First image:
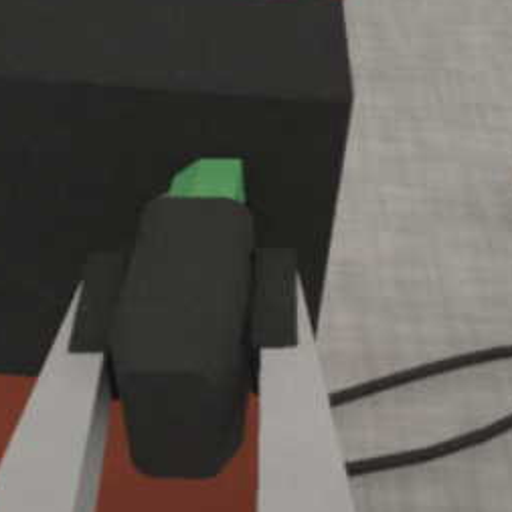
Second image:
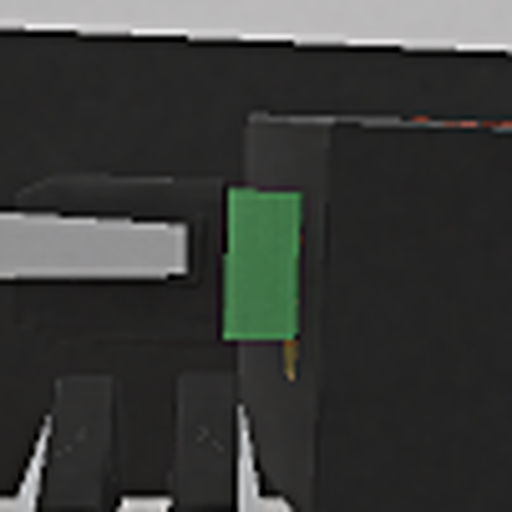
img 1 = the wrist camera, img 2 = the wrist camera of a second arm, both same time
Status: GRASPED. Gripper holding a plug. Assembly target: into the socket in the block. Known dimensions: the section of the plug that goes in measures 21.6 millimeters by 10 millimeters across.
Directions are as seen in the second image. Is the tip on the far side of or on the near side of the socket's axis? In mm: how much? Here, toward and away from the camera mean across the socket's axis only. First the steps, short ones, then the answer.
The second image: tip at [295, 267], socket at [291, 304]
The first image: tip at [212, 218], socket at [179, 246]
Let g be the gap along the axis, d the offset away from the second image's camera, and s the offset downward in the second image
s ≈ -5.6 mm
In the second image it looks -0.4 mm out along the axis: 0.98 g + 0.18 d = -0.4
In the first image it looks 4.4 mm across the axis (right is positive): -0.99 d + 0.17 s = 4.4
Solving: g = 0.6 mm, d = -5.4 mm
So: 5.4 mm to the near side

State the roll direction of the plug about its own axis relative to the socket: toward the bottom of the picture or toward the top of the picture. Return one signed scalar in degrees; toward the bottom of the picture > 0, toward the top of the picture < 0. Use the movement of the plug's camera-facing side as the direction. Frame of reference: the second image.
-7

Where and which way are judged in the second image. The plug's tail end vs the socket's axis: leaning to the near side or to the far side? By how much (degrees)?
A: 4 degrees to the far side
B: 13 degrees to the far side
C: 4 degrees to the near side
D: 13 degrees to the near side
A

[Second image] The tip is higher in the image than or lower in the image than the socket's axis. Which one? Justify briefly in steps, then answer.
Tip at [295, 267], socket at [291, 304]
Gap along the axis ≈ 0.6 mm
Pushed straight in, it lands at [298, 267]
Its miss has a component of 37.0 px toward the top of the picture
Scale that way ≈ 6.61 px/mm
Offset = 37.0 / 6.61 = 5.6 mm
So: higher

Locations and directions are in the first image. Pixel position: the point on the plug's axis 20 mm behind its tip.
[195, 307]

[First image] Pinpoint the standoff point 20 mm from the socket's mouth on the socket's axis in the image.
[168, 336]

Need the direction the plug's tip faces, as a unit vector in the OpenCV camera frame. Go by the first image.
[0.07, -0.59, 0.80]

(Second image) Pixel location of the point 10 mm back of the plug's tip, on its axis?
[228, 265]

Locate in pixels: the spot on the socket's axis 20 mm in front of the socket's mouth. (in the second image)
[161, 302]

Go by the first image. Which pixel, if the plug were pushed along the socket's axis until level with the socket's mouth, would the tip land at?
[212, 216]
